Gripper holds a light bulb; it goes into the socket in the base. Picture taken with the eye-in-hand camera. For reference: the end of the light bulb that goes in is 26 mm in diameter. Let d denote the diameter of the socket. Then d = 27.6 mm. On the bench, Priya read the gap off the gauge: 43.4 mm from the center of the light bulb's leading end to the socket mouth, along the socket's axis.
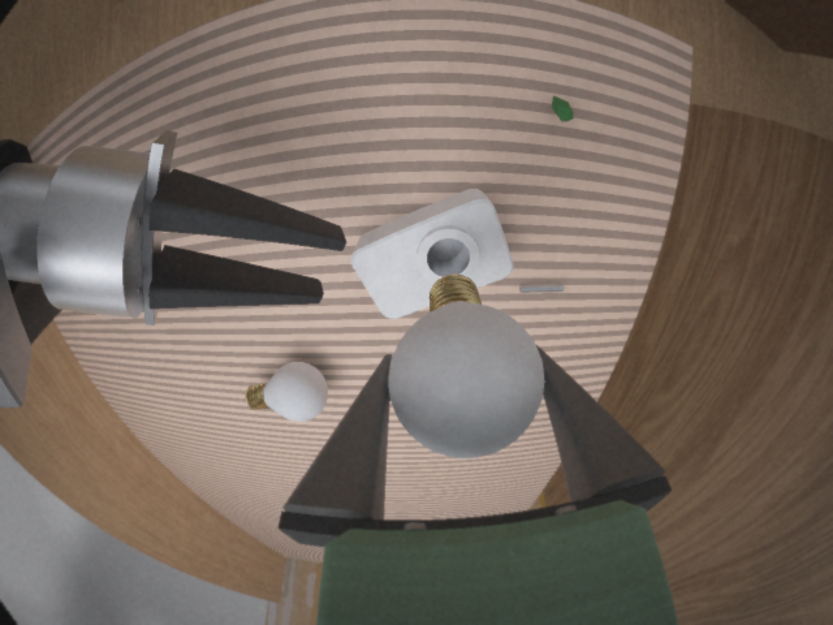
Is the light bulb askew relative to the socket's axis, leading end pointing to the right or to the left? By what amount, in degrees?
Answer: 1° right
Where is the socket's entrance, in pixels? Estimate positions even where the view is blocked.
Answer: (448, 258)
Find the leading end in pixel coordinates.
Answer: (453, 294)
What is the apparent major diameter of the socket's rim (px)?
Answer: 43
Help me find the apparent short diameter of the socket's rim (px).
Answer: 39
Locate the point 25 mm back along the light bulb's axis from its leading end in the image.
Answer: (458, 324)
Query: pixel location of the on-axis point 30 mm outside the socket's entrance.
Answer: (453, 281)
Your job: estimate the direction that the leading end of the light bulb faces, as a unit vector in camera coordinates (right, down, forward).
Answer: [-0.02, -0.58, 0.82]
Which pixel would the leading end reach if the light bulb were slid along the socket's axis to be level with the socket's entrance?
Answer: (446, 258)
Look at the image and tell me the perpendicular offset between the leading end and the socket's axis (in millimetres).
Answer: 1
